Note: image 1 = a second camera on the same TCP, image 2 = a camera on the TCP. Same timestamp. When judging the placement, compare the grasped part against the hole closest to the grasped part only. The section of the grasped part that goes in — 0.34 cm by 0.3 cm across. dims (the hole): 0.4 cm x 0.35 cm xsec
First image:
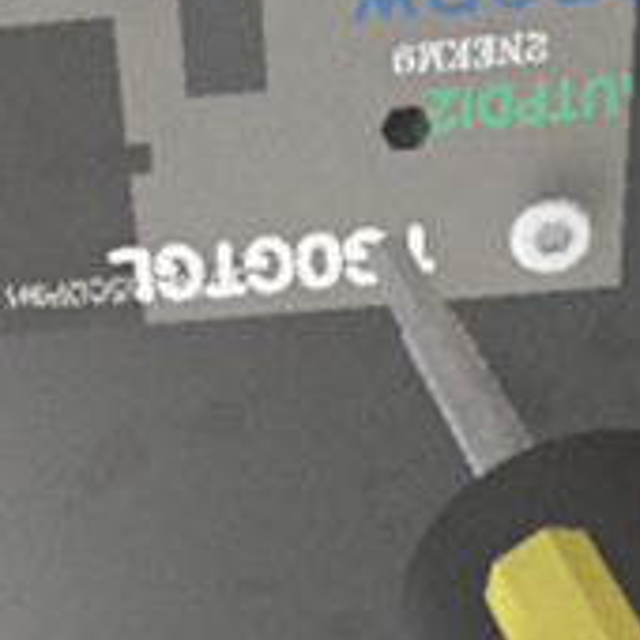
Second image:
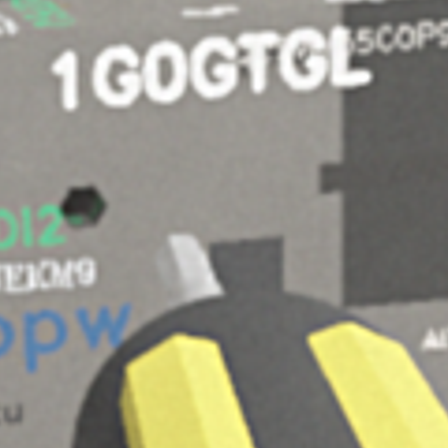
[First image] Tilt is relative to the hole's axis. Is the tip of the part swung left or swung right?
It's swung left.
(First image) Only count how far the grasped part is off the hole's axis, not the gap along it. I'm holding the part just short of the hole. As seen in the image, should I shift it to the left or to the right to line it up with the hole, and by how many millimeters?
To the right, 3.3 mm
